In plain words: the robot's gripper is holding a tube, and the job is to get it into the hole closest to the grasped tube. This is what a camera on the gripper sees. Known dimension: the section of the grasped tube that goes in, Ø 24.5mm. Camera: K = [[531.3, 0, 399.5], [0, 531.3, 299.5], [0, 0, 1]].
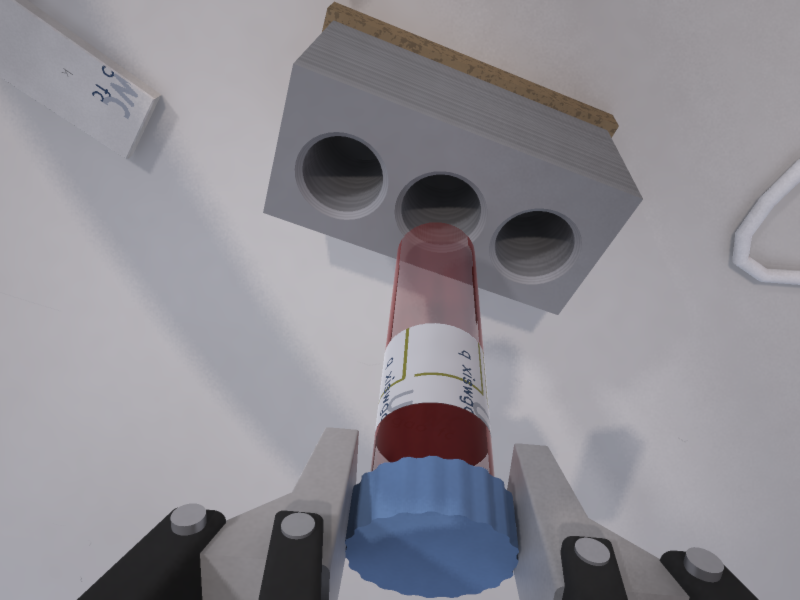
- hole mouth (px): (440, 214)
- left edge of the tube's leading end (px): (401, 252)
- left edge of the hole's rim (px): (400, 211)
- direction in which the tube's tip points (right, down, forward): [0.06, -0.62, 0.78]
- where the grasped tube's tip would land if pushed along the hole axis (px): (437, 234)
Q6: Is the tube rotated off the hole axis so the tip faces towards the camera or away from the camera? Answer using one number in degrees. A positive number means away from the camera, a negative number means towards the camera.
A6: 1
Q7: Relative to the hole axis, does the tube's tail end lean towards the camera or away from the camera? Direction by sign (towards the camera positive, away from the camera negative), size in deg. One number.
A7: 1
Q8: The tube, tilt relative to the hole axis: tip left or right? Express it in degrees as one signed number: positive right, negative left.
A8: -2
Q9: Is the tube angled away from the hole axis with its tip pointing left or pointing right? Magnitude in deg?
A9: 2° left
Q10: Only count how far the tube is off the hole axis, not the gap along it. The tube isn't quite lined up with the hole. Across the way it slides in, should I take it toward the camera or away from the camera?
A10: toward
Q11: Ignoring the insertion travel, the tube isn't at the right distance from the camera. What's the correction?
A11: Bring it closer to the camera.
